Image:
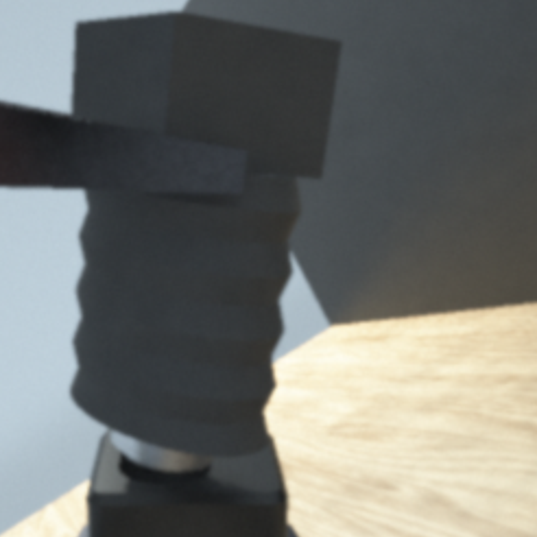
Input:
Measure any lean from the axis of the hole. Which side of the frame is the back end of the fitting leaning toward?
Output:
Right
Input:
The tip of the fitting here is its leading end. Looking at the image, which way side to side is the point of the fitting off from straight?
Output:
Left
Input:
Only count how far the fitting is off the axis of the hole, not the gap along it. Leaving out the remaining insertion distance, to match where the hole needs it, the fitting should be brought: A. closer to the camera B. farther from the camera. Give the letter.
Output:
B
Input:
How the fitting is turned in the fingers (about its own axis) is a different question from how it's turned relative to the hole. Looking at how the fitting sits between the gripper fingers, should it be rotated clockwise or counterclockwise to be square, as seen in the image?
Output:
Clockwise
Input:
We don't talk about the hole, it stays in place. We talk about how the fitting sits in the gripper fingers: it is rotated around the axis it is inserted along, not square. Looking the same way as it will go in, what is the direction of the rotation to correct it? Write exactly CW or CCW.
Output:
CW
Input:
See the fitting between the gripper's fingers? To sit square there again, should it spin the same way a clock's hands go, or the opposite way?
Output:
It should spin the same way as a clock's hands, by 30°.
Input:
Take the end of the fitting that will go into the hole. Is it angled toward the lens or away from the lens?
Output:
Toward the lens
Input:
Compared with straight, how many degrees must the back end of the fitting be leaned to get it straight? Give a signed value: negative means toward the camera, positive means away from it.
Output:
-2°
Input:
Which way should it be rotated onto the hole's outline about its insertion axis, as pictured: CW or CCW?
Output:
CW
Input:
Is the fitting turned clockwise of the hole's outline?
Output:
No.
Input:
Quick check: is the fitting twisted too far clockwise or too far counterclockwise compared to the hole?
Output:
counterclockwise
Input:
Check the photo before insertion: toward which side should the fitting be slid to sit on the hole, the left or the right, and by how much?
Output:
The right, 0.6 mm
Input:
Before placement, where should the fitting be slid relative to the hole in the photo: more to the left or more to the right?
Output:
It should be slid more to the right.
